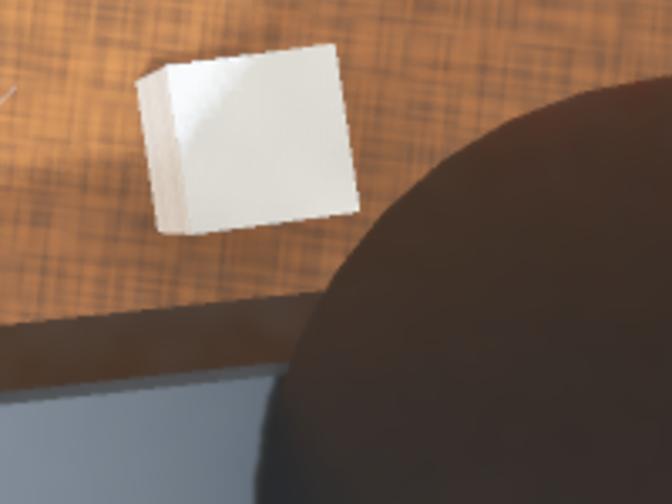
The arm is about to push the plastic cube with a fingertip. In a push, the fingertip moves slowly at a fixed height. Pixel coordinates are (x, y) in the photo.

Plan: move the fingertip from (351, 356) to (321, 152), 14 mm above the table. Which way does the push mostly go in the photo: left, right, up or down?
up

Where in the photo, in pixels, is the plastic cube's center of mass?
(241, 142)

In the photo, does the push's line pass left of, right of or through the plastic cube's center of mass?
Right of it

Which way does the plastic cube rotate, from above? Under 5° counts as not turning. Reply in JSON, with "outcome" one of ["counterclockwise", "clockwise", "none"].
{"outcome": "counterclockwise"}
